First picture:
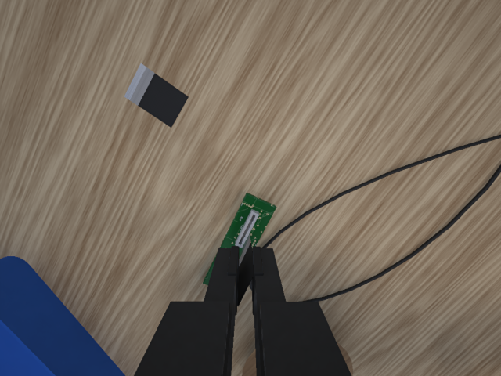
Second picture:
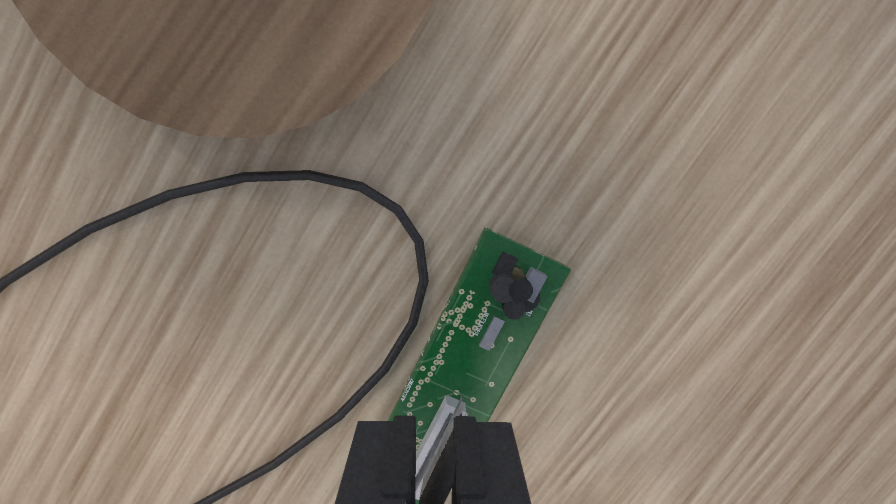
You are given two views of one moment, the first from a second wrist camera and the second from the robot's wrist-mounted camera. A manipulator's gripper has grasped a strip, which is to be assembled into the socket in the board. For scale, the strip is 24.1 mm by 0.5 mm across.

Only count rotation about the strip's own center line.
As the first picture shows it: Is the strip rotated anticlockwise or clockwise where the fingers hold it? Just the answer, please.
Clockwise
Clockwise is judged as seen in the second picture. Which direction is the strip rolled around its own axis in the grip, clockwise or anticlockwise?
Clockwise
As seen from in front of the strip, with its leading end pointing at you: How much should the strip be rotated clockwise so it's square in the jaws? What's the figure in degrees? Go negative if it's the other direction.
22
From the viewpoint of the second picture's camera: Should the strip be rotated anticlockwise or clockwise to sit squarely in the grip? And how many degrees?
22° anticlockwise
